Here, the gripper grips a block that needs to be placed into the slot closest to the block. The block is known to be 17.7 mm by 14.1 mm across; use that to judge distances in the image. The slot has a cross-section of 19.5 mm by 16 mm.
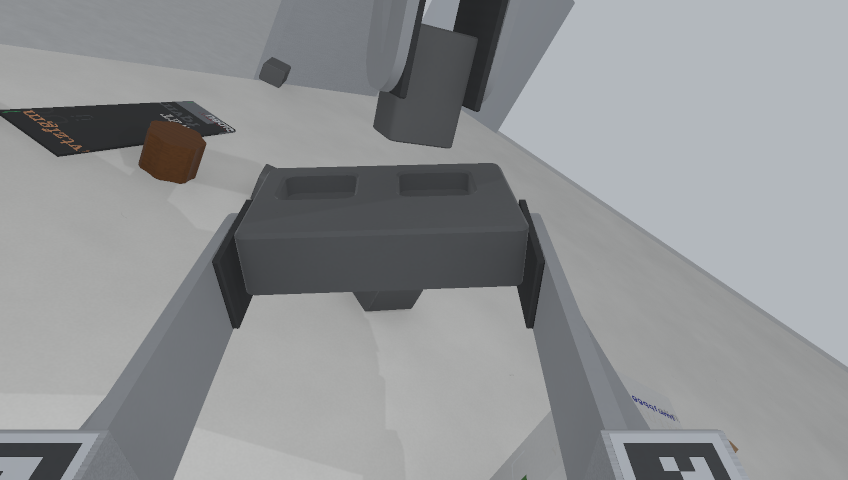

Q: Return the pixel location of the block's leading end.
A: (411, 138)
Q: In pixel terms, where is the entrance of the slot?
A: (435, 182)
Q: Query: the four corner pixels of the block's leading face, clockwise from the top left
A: (370, 126), (431, 135), (454, 149), (389, 141)
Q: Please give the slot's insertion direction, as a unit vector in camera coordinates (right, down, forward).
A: [0.01, 0.86, 0.50]
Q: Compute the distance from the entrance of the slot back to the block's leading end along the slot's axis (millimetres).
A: 12.2 mm
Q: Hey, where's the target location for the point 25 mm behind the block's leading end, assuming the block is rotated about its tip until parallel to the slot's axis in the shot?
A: (409, 33)
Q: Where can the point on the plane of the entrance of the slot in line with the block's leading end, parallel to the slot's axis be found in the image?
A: (412, 182)
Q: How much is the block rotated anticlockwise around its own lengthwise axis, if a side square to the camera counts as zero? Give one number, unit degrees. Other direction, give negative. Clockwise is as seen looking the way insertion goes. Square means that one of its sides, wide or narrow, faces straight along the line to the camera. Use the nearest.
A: +25.1
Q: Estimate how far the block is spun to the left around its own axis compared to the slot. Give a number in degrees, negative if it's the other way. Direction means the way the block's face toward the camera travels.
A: -20.2
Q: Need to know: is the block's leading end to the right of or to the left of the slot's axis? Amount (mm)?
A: Left, 6.1 mm
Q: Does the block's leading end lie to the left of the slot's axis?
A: Yes
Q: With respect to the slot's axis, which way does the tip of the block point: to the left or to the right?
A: Left
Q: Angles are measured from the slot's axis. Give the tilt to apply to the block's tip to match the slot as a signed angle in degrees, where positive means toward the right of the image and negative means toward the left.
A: +12.9°
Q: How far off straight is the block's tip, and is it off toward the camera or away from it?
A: 8.3°, toward the camera
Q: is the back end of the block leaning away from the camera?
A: yes
